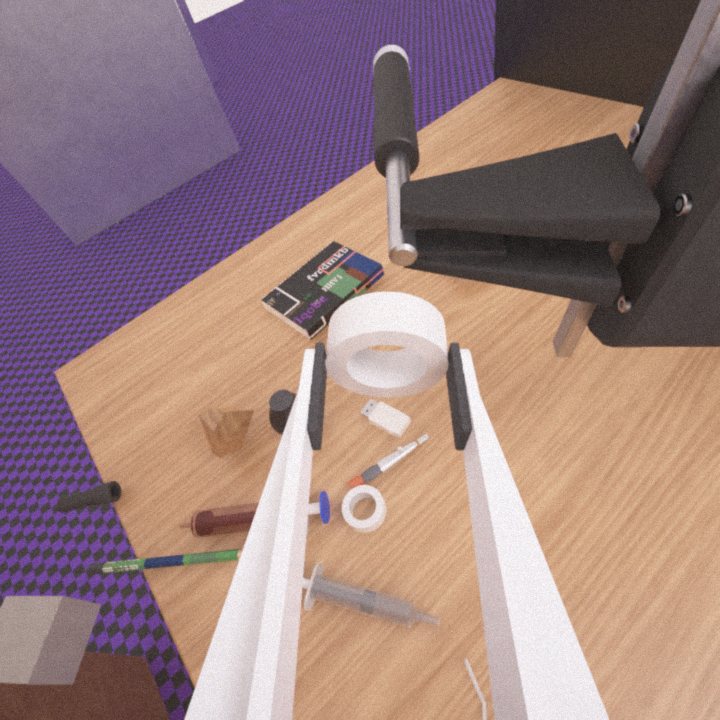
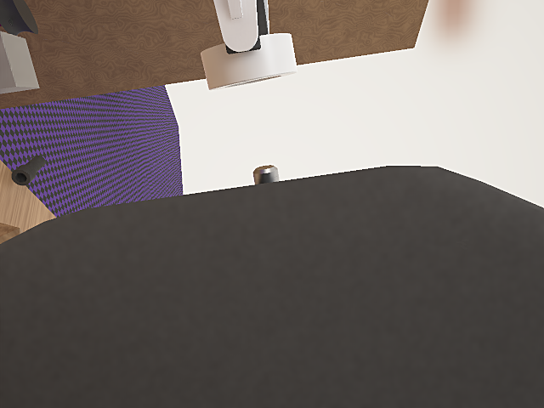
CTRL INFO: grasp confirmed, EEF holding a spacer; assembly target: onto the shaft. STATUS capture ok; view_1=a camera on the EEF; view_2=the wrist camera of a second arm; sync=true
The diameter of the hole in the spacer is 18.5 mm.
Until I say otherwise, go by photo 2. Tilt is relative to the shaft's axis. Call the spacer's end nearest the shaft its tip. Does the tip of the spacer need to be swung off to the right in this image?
No.

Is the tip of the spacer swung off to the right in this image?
Yes.

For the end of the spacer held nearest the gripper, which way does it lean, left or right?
left

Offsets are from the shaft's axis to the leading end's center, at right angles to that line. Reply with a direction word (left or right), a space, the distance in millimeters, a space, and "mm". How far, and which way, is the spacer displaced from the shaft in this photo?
right 1 mm

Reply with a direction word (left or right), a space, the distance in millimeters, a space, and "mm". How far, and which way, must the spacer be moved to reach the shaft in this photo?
left 1 mm

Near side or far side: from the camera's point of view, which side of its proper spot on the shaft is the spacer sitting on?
Far side

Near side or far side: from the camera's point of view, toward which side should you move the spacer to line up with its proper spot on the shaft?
Near side

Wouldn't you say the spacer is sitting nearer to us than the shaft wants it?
No
